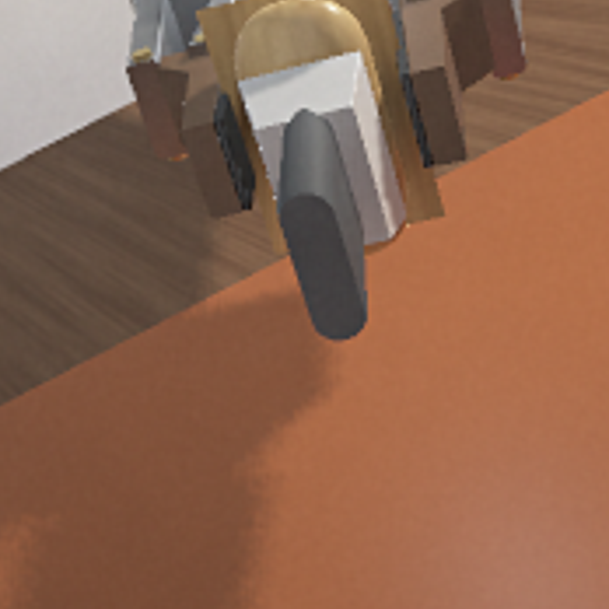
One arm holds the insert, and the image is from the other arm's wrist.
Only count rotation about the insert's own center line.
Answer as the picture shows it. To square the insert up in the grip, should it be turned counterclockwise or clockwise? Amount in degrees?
0.0 degrees
